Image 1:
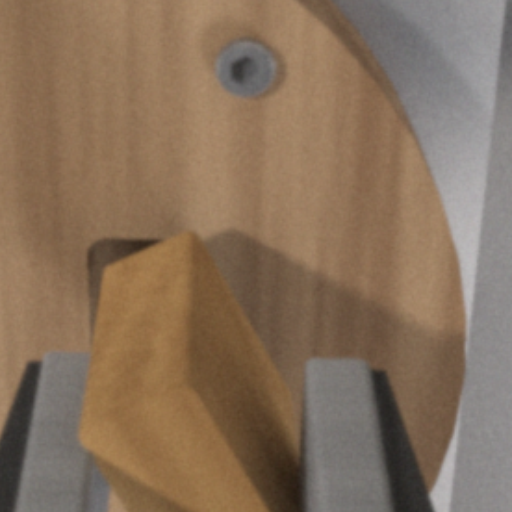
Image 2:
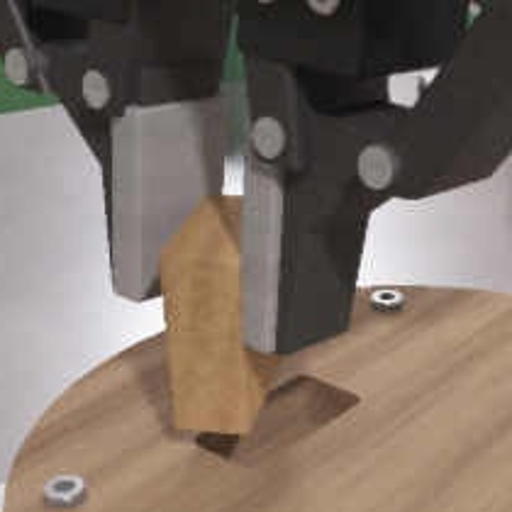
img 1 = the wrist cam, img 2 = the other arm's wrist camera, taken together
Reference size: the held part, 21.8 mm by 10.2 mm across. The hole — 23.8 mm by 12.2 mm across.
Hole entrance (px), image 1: [148, 340]
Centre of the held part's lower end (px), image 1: [199, 335]
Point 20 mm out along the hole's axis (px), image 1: [138, 471]
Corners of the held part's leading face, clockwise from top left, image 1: [100, 269], [194, 227], [294, 399], [203, 435]
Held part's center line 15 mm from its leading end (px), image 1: [197, 435]
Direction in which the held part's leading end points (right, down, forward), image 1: [0.06, -0.38, 0.92]
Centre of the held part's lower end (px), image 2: [231, 389]
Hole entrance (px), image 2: [279, 419]
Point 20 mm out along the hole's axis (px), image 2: [274, 290]
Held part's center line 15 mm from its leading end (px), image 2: [225, 291]
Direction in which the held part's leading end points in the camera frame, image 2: [-0.01, 0.85, 0.52]
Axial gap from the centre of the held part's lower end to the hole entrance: 5 mm
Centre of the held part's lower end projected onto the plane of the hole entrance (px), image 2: [233, 419]
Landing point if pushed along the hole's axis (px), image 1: [199, 309]
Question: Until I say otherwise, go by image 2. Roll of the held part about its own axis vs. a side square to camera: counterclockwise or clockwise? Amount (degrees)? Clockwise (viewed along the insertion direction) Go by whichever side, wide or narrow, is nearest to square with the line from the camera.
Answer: 17° clockwise
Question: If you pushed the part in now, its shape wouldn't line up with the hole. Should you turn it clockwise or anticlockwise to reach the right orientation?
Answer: Turn it clockwise.
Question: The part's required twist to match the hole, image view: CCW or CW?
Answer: CW
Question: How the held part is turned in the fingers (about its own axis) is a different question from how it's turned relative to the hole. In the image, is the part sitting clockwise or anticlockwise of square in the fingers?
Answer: anticlockwise
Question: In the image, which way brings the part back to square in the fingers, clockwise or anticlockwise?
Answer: clockwise
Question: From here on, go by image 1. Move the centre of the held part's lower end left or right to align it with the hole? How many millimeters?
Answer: 5 mm left
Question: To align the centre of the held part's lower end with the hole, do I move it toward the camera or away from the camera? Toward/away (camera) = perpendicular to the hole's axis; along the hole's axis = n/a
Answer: Away
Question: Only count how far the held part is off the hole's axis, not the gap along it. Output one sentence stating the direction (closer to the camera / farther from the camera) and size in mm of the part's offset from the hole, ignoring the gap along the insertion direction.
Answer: The part is 4 mm closer to the camera.
